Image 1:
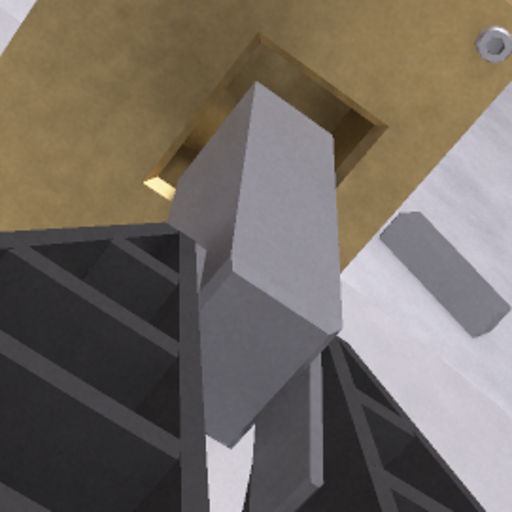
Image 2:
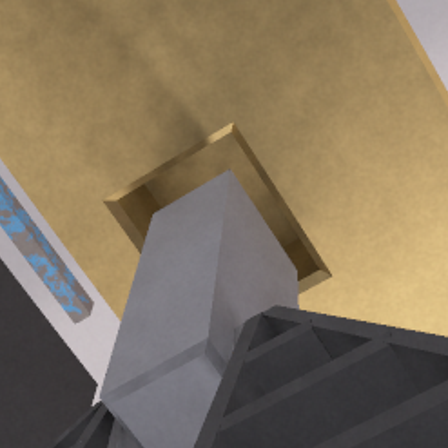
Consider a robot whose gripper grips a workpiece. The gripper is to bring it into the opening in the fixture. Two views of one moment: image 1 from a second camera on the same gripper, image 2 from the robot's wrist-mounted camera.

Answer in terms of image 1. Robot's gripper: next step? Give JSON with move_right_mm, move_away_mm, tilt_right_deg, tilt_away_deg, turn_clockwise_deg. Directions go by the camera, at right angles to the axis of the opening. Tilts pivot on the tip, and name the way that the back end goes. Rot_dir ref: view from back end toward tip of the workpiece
{"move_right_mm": 1.3, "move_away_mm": 0.7, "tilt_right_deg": 0, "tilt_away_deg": 0, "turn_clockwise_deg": 0}
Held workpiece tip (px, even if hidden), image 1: (254, 155)
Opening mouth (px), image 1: (264, 154)
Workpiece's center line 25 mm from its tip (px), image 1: (245, 236)
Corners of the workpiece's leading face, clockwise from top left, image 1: (257, 87), (323, 134), (252, 220), (187, 176)
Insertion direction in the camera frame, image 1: [0.00, -0.49, 0.87]
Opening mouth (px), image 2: (218, 238)
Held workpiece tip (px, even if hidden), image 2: (226, 240)
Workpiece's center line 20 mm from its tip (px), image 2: (219, 301)
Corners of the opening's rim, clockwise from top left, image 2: (115, 203), (230, 134), (320, 273), (208, 334)
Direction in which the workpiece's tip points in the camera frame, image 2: [0.00, -0.49, 0.87]
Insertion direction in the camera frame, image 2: [0.00, -0.49, 0.87]
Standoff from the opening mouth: 2.5 mm
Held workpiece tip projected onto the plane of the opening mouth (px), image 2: (227, 233)
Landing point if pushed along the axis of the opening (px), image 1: (255, 148)
